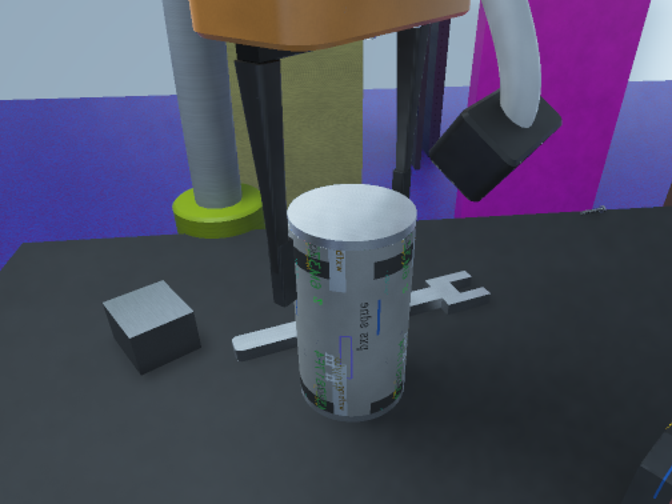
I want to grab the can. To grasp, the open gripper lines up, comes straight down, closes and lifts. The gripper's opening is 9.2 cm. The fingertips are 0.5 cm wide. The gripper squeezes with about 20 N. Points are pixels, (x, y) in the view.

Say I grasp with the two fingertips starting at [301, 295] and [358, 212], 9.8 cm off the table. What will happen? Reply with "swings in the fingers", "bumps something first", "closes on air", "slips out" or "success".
success
